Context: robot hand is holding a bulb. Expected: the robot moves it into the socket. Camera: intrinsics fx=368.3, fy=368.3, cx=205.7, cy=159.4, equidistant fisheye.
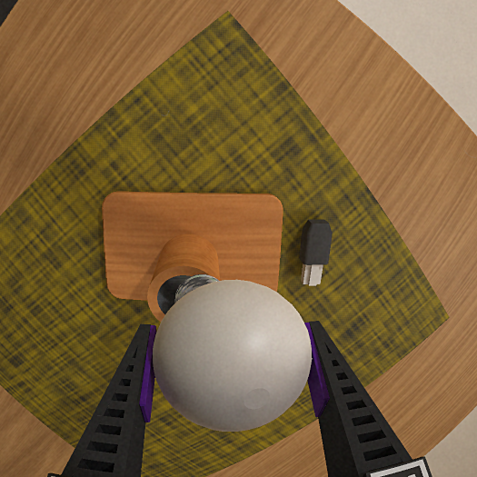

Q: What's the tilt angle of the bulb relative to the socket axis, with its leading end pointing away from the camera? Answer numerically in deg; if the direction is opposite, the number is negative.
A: +7
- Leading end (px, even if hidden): (200, 298)
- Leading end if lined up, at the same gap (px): (183, 302)
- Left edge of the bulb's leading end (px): (176, 297)
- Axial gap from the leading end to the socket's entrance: 0.0028 m
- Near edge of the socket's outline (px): (185, 275)
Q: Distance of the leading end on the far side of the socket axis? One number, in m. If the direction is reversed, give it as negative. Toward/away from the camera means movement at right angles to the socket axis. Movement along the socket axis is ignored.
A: -0.0030
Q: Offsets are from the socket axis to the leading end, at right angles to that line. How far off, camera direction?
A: 3.0 mm too close to the camera.
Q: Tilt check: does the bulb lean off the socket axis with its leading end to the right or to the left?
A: Left
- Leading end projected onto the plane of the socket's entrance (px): (200, 295)
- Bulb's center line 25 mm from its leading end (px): (211, 318)
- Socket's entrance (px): (184, 299)
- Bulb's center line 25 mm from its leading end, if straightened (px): (199, 324)
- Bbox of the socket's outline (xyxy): [157, 275, 211, 322]
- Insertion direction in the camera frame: [0.00, -0.11, 0.99]
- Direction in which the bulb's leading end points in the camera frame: [-0.20, 0.01, 0.98]
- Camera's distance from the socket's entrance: 18.5 cm
